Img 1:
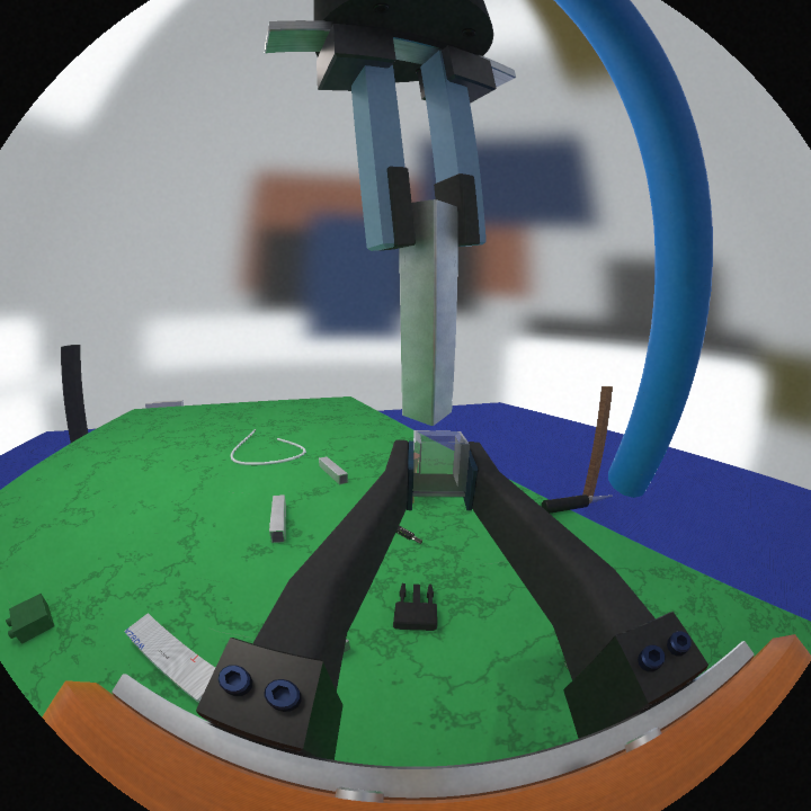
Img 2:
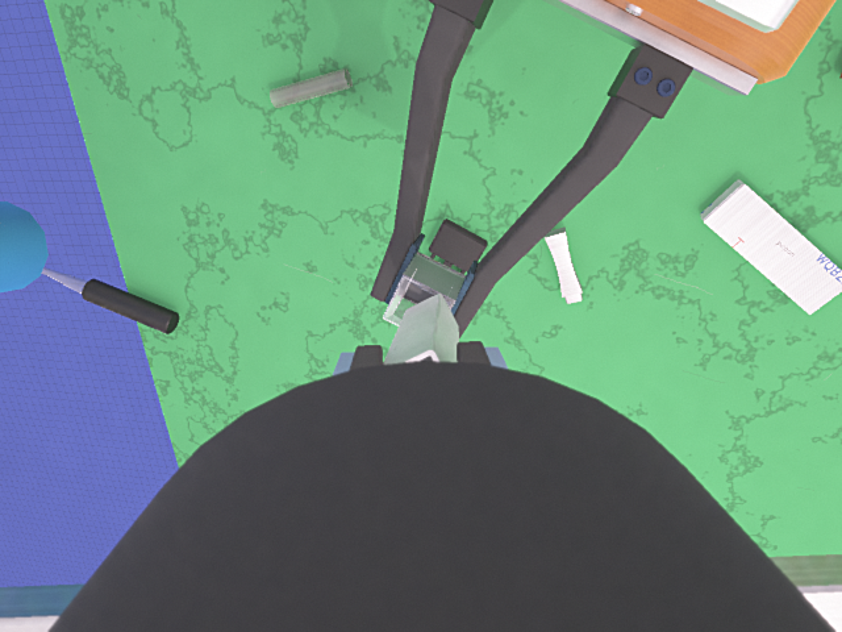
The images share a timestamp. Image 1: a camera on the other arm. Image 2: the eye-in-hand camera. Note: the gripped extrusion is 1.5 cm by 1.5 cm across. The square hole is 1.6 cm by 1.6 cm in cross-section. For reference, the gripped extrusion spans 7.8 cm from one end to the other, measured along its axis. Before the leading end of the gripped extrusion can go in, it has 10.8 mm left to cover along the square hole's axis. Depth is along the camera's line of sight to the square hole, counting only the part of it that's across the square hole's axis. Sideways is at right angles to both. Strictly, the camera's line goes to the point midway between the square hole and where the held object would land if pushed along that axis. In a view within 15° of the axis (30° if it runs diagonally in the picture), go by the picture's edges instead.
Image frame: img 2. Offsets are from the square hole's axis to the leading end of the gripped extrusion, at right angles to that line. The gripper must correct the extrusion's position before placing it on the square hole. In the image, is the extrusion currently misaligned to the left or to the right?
To the right

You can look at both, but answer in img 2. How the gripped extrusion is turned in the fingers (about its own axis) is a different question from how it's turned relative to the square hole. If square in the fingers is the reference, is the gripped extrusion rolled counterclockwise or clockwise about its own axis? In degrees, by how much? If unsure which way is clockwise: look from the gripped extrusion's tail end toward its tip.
25° counterclockwise

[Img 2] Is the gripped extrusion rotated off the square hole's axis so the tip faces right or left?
Left

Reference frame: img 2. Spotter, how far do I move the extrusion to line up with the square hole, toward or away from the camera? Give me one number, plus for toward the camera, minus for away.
-5 mm

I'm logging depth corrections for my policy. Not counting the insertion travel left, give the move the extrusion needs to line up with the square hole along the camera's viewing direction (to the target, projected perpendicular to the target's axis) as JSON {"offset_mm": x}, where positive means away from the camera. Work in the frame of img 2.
{"offset_mm": 5}

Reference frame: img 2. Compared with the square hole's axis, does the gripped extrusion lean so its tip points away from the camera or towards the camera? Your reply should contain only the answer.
Away

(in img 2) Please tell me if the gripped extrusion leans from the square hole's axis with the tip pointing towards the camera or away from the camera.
Away
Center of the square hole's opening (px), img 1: [439, 436]
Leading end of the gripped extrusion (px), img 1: [427, 412]
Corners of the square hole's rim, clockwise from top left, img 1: [420, 431], [455, 432], [461, 441], [421, 440]
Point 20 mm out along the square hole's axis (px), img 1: [442, 389]
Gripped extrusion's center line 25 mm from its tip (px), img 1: [428, 353]
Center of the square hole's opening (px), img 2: [417, 310]
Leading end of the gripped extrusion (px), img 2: [431, 319]
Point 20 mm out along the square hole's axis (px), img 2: [404, 336]
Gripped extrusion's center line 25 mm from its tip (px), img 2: [428, 336]
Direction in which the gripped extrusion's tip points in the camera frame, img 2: [0.06, -0.20, 0.98]
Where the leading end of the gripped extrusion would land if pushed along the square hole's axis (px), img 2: [438, 306]
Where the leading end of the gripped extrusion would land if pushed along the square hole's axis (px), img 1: [426, 438]

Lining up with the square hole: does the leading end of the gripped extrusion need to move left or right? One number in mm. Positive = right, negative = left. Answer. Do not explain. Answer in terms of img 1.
+6
